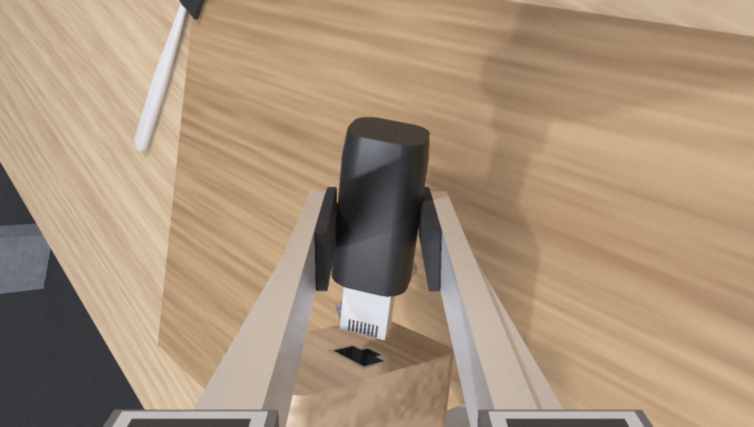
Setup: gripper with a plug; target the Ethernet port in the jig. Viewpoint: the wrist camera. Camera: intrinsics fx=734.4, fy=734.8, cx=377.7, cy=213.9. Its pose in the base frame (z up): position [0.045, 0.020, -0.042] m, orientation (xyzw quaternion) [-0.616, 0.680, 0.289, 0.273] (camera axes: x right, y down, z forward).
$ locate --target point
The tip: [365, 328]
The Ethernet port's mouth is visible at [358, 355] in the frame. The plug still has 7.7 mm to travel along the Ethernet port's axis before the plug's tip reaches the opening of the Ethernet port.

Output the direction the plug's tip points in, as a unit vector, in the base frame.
[-0.86, 0.47, -0.19]

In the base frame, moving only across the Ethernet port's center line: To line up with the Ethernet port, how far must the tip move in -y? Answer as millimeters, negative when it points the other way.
-1

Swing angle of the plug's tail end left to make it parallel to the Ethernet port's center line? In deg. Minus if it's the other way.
+1

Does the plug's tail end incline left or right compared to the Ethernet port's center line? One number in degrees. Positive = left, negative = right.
-1

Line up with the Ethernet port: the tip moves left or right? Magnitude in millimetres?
left, 1 mm

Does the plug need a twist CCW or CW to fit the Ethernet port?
It needs a 34° twist CW.

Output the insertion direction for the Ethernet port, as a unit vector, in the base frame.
[-0.96, 0.27, 0.00]

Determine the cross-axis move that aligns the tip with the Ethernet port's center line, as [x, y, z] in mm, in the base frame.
[0.3, 1.0, 0.6]

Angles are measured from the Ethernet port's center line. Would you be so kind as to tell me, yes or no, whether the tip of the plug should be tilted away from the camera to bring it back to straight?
No

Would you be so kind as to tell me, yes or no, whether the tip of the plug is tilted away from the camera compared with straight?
Yes

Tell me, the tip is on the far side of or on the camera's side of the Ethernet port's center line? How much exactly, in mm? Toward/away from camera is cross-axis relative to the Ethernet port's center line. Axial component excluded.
0 mm
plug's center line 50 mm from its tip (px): [387, 143]
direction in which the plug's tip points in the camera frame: [-0.10, 0.88, 0.46]
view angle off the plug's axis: 54°
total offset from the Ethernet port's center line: 1 mm
